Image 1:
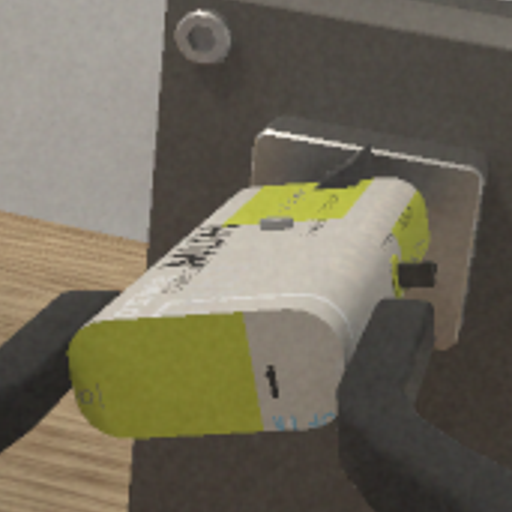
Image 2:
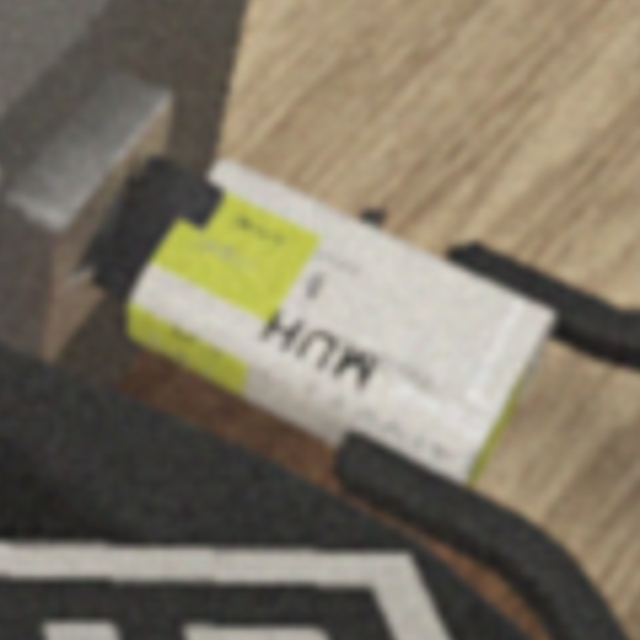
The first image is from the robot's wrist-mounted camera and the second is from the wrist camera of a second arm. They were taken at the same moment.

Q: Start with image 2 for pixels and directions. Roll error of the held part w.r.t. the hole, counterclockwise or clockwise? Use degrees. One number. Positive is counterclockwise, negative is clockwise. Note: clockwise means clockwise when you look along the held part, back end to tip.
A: 15.3
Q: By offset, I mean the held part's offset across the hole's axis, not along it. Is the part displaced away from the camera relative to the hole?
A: No
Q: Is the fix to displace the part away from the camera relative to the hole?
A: Yes
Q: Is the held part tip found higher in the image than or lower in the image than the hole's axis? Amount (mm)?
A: Higher, 2.3 mm
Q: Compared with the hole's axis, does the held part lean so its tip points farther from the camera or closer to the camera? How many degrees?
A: Farther, 1.9°
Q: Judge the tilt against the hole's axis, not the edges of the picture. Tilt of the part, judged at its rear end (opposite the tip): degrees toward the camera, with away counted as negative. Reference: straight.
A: 1.9°
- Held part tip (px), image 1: (342, 210)
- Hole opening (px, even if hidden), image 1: (357, 245)
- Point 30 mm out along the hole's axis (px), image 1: (294, 353)
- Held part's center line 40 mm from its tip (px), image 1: (226, 351)
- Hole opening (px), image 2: (108, 232)
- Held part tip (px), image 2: (128, 220)
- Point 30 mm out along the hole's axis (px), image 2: (349, 351)
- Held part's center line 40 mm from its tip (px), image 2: (464, 389)
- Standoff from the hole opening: 2.9 mm
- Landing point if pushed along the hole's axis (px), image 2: (106, 210)
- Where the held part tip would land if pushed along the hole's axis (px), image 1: (347, 202)
